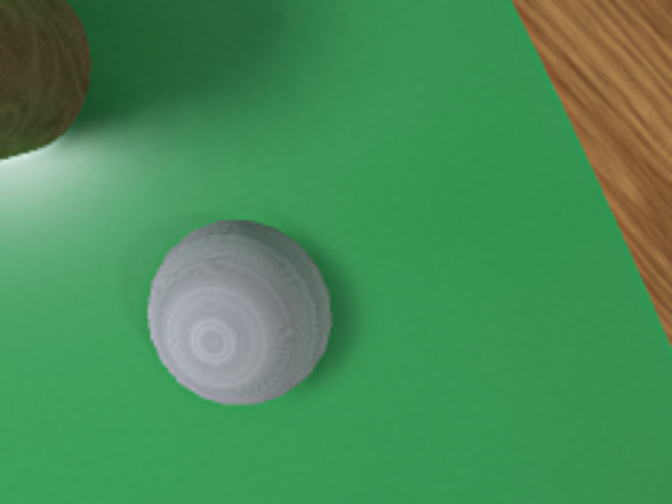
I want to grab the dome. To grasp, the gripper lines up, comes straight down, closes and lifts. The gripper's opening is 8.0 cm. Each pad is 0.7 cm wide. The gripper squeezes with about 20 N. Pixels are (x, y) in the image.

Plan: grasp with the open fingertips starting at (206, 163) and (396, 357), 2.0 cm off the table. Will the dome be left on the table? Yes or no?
Yes
